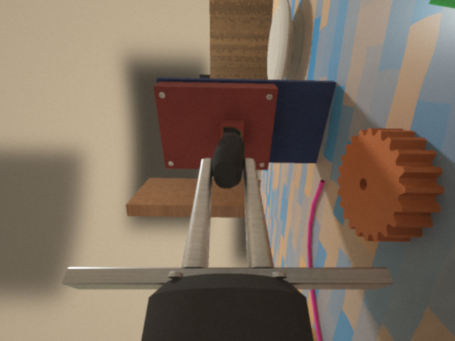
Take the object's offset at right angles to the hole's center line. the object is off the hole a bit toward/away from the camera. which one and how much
toward, 6.7 mm
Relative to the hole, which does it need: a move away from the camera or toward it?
away
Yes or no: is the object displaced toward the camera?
Yes
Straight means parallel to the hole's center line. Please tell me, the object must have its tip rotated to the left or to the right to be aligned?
To the left.
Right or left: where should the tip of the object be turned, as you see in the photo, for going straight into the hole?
left
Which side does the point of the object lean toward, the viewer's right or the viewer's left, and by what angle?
The viewer's right, 8°
